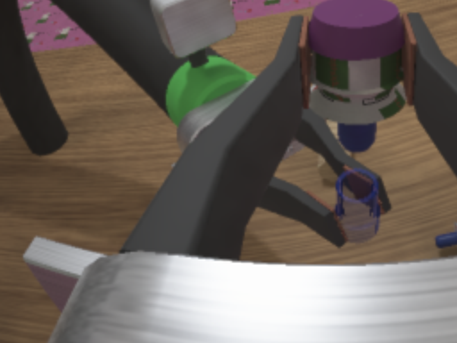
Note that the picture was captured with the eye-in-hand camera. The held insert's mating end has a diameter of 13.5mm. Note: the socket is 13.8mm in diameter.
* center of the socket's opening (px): [357, 185]
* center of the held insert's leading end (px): [357, 144]
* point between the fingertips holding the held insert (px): [355, 45]
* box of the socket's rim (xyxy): [340, 171, 374, 199]
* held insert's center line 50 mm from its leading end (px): [355, 17]
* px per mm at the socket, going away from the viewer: 2.0
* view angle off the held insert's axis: 51.7 deg
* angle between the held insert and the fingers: 91.8 deg
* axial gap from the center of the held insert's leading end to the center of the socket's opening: 30 mm
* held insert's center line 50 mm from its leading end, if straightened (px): [356, 42]

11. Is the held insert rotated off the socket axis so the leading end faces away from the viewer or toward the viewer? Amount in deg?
toward, 16.1 deg

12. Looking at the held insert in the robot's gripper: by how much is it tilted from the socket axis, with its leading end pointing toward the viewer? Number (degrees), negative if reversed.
16.1

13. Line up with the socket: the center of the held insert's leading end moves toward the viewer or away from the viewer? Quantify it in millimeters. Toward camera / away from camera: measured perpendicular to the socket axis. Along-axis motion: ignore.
0 mm
